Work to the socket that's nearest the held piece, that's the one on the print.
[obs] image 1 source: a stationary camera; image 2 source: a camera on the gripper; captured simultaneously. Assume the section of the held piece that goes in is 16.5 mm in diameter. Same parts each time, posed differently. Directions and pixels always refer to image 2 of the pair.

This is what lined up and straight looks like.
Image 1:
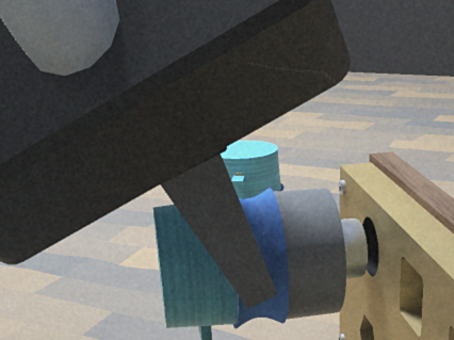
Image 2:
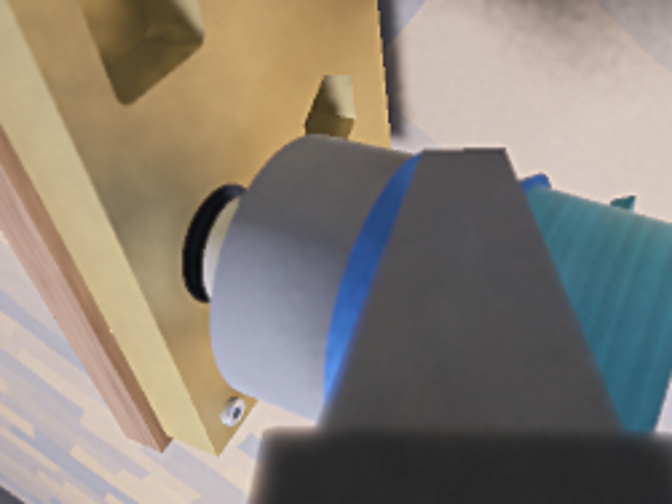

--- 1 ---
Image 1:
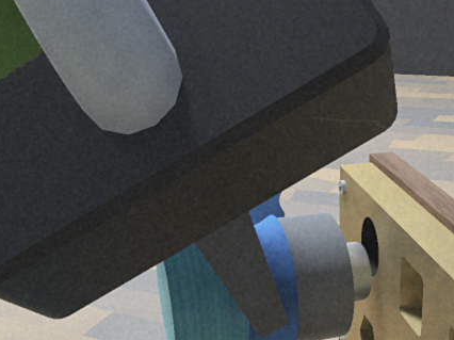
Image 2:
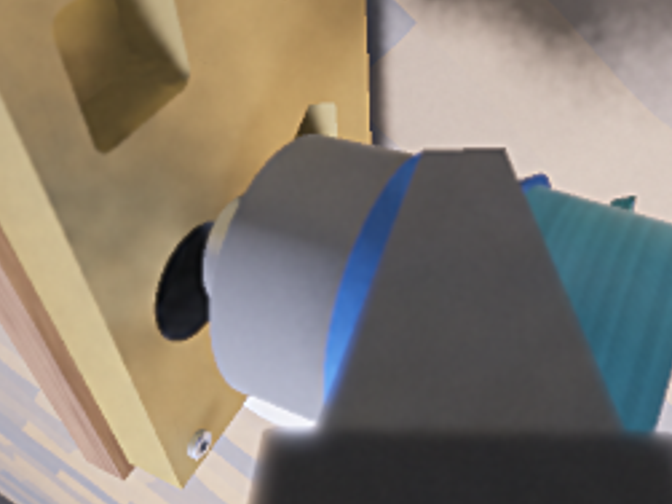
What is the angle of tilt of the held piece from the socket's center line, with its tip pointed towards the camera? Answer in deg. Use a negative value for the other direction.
-4
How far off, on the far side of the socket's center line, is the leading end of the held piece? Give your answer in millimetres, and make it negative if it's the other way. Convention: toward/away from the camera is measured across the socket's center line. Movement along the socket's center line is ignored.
2.5
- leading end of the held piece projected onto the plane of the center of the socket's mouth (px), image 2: (223, 243)
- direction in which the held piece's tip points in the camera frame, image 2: [-0.89, -0.26, 0.38]

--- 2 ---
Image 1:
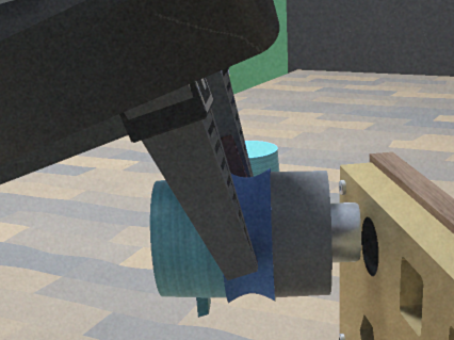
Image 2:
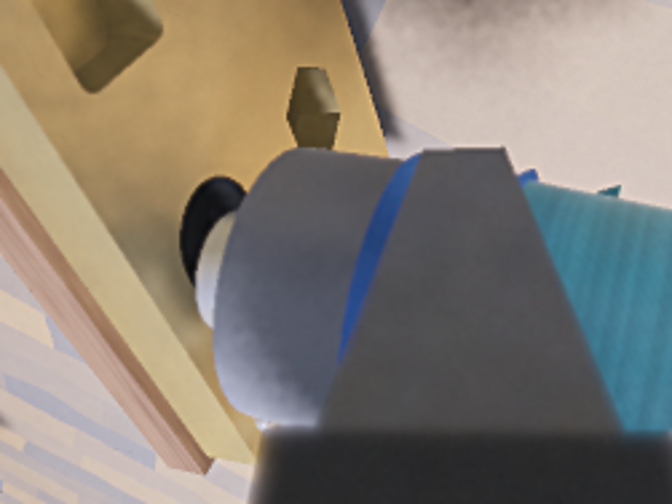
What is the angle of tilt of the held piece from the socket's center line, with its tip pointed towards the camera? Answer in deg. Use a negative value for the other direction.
8
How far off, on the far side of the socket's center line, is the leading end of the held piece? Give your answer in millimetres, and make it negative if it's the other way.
-1.3
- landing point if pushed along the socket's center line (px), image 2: (214, 268)
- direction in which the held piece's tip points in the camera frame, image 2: [-0.93, -0.18, 0.32]

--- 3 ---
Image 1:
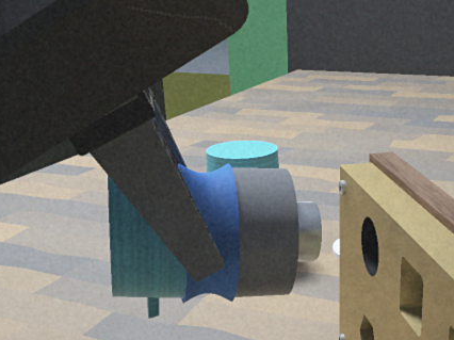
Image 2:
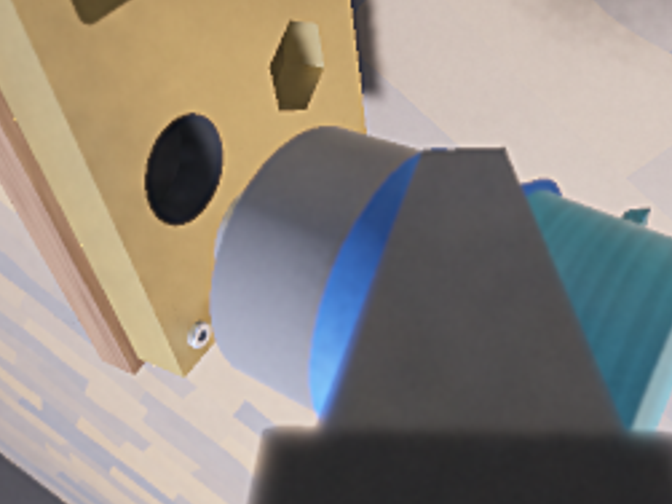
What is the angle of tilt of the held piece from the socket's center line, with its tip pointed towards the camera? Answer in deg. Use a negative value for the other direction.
-3
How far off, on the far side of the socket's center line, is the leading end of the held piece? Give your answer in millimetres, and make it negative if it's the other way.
-0.7
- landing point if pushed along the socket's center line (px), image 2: (171, 207)
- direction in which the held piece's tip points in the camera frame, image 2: [-0.83, -0.33, 0.45]
